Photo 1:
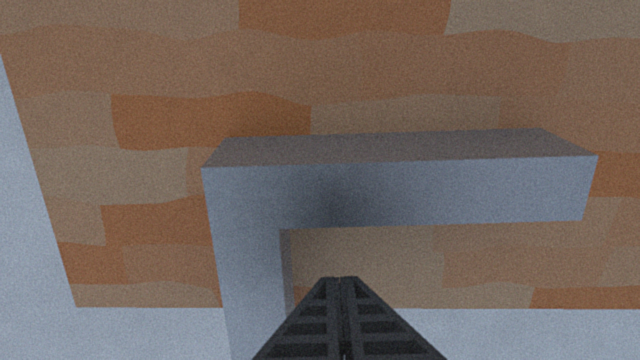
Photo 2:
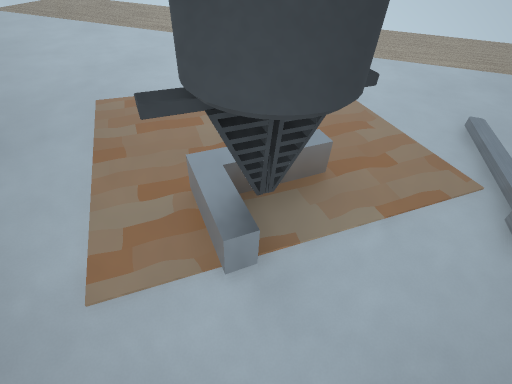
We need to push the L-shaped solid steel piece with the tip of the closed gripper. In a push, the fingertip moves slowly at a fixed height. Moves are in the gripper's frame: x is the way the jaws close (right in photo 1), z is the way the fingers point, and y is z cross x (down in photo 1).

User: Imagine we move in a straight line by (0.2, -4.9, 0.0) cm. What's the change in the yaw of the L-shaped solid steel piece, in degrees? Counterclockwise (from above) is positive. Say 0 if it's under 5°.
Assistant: 0

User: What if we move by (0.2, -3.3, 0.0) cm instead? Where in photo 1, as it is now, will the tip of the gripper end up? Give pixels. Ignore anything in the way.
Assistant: (345, 184)

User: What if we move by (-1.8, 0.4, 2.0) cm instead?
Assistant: (282, 261)
